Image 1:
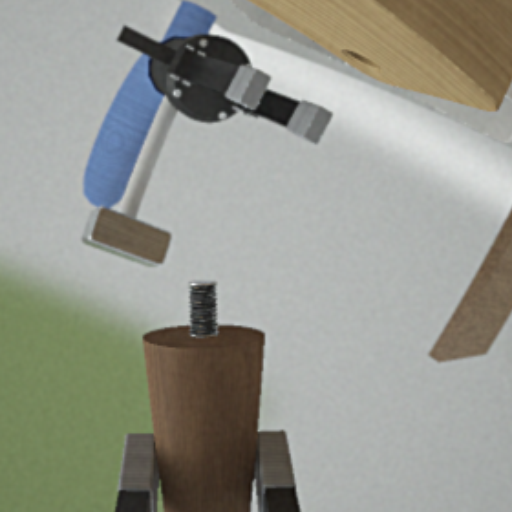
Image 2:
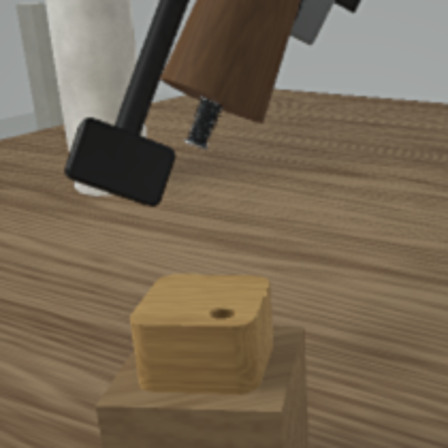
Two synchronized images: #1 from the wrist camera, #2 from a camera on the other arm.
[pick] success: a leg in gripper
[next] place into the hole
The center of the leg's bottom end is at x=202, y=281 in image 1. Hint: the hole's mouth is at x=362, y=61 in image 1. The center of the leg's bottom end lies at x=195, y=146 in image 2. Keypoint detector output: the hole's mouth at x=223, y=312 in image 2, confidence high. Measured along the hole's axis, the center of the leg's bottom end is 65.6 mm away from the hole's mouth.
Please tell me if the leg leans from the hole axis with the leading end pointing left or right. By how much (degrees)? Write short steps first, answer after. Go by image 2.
Leading end at x=195, y=146
30 mm back along its center line: x=231, y=51
If it were straight, that would be at x=186, y=42
The difference has a component of 45.0 px right
At about 3.47 px/mm, that's 45.0 / 3.47 = 13.0 mm
Its tail end leans asin(13.0 / 30) = 26° that way, so its leading end points left
Answer: Left, 26°
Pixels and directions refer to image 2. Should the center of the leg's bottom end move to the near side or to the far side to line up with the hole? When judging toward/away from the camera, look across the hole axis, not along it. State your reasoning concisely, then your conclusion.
Image 2: leading end at x=195, y=146, hole at x=223, y=312
Image 1: leading end at x=202, y=281, hole at x=362, y=61
Let g be the gap along the axis, d the offset away from image 2's camera, and s the offset to the right in image 2
s ≈ -4.1 mm
In image 2 it looks 50.6 mm out along the axis: 0.91 g + 0.42 d = 50.6
In image 1 it looks 68.0 mm out along the axis: 0.98 g - 0.19 d + 0.06 s = 68.0
Solving: g = 65.5 mm, d = -21.4 mm
Answer: Far side
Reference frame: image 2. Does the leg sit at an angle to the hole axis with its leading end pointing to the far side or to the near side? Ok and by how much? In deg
Near side, 15°
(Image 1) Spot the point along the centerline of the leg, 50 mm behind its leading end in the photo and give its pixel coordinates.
x=206, y=459
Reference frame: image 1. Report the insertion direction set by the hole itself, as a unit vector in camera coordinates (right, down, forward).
[0.44, -0.86, -0.25]
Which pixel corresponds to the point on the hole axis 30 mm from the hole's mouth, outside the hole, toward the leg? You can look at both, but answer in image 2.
x=216, y=234
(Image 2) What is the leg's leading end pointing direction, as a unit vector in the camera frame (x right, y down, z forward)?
[-0.37, 0.92, 0.09]
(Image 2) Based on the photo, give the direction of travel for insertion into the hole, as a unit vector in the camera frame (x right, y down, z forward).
[0.01, 0.91, 0.41]
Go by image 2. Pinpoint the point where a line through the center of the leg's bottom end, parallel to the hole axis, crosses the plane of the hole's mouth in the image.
x=213, y=339
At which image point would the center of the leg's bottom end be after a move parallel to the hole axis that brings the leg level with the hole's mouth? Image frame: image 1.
x=318, y=55
